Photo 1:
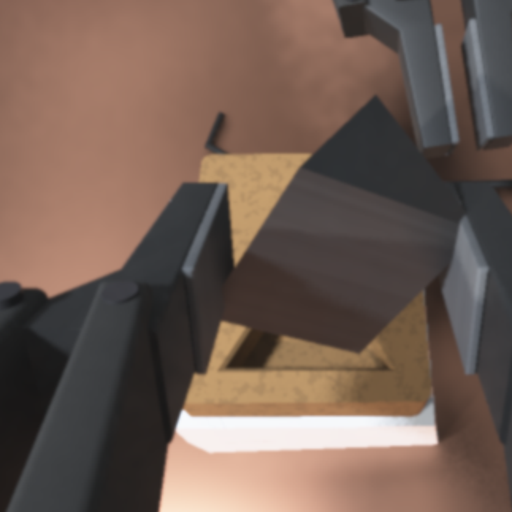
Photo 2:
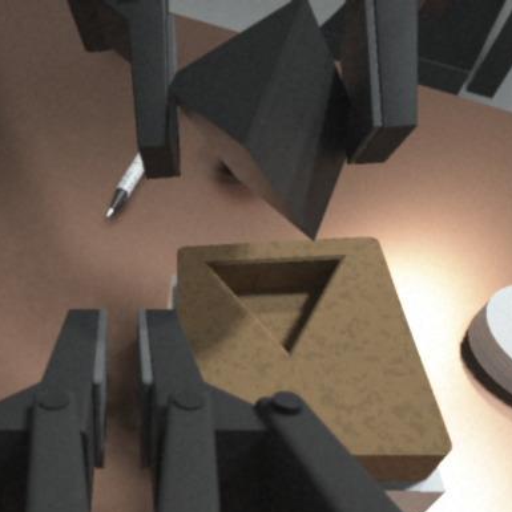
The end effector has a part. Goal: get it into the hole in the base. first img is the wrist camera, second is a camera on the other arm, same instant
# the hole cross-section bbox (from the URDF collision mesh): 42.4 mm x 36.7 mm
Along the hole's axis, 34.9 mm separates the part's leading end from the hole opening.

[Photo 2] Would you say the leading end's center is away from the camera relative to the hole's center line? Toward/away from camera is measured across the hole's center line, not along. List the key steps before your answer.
Photo 2: leading end at [300, 180], hole at [278, 287]
Photo 1: leading end at [285, 296], hole at [307, 321]
Let g be the gap along the axis, d the offset away from photo 2's camera, and s the offset to the right in photo 2
s ≈ 1.4 mm
In photo 2 it looks 29.2 mm out along the axis: 0.67 g + 0.74 d = 29.2
In photo 1 it looks 5.8 mm out along the axis: 0.35 g - 0.88 d + 0.33 s = 5.8
Solving: g = 34.9 mm, d = 7.8 mm
Answer: yes

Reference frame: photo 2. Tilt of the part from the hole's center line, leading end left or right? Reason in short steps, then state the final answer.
Leading end at [300, 180]
30 mm back along its center line: [254, 109]
If it were straight, that would be at [318, 67]
The difference has a component of 56.9 px left
At about 4.67 px/mm, that's 56.9 / 4.67 = 12.2 mm
Its rear end leans asin(12.2 / 30) = 24° that way, so its leading end points right
Answer: right

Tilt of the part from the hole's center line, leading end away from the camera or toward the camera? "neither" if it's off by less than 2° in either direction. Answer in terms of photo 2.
away

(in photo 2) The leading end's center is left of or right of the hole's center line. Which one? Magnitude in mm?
right, 1.4 mm
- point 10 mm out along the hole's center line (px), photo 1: [305, 307]
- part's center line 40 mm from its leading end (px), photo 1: [382, 168]
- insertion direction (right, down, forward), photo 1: [0.00, 0.53, 0.85]
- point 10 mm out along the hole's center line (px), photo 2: [281, 265]
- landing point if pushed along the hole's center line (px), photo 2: [285, 270]
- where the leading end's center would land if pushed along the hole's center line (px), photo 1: [294, 347]
